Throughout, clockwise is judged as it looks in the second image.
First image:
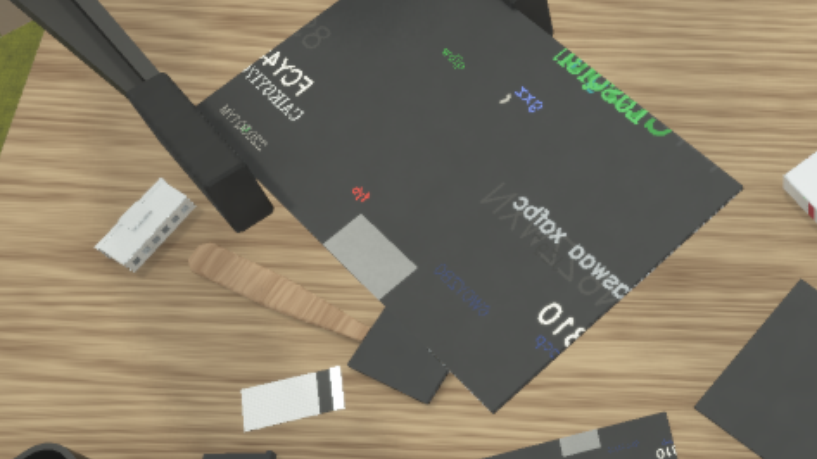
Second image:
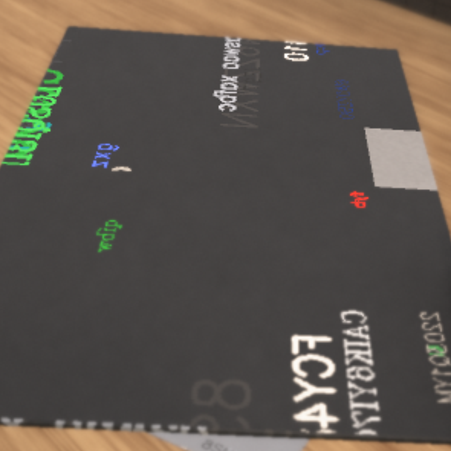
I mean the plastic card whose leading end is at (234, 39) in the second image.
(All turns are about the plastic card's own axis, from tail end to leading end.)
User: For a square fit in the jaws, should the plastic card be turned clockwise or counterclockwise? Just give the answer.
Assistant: Counterclockwise
